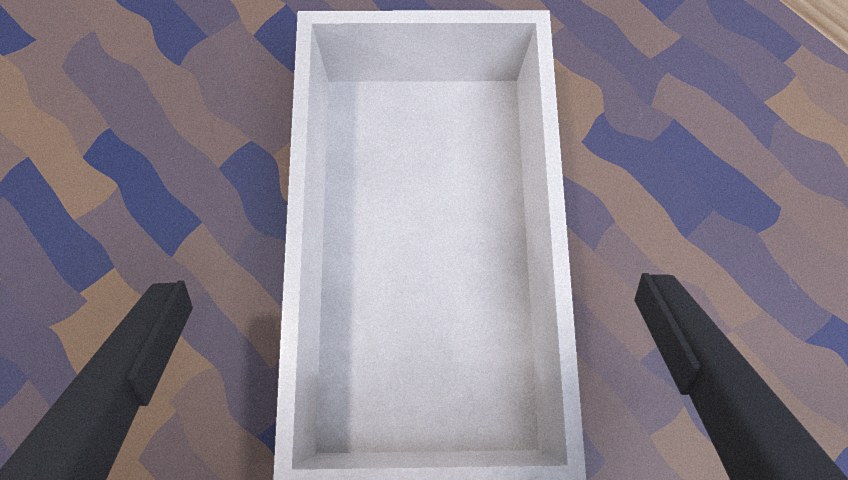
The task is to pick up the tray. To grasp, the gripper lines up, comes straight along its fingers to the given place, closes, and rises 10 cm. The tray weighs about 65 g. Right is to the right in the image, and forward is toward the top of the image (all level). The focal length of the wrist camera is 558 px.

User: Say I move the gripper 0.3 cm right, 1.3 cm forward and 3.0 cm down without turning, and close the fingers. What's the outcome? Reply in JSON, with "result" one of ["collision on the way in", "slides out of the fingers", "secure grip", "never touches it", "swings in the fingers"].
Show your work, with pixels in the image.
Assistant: Open fingertips: (243, 265) and (603, 259)
Their height above the table: 0.9 cm
Way in: clear.
The fingers overlap it by 4.3 cm from their tips.
Width at the pads: 7.0 cm
Once gripped, the pads press on it head-on.
Weight: about 65 g
Center of mass: (425, 243)
The pads can hold that.
Answer: {"result": "secure grip"}
